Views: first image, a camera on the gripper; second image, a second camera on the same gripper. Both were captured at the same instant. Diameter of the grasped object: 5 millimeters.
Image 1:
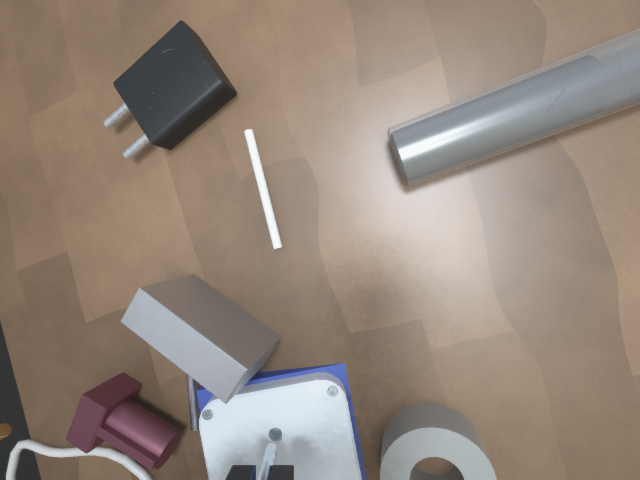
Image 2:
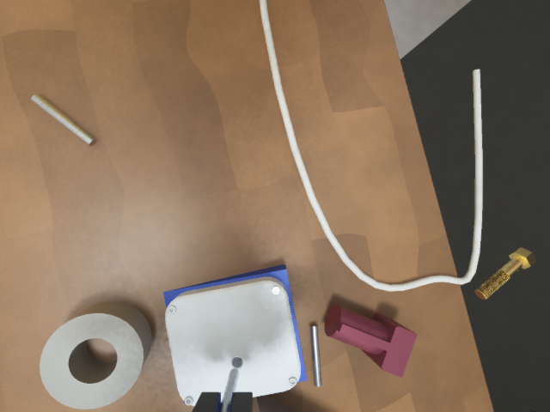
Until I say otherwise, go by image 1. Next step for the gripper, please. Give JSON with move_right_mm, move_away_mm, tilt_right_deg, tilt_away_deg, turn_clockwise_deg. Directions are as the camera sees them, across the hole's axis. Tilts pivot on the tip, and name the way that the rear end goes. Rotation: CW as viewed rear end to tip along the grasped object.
{"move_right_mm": -0.1, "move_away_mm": -0.2, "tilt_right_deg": 0, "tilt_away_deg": 0, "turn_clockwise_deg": 0}
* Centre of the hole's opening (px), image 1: x=275, y=435
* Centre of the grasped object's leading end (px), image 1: x=271, y=449
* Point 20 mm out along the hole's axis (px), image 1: x=268, y=463
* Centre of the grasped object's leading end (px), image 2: x=234, y=373
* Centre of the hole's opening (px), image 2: x=237, y=363
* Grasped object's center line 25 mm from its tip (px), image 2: x=225, y=408
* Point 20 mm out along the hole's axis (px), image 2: x=231, y=386
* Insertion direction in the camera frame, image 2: [0.00, 0.00, 1.00]
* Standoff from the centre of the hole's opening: 10.0 mm
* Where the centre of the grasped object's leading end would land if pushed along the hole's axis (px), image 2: x=237, y=362
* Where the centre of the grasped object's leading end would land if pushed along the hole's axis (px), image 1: x=275, y=435
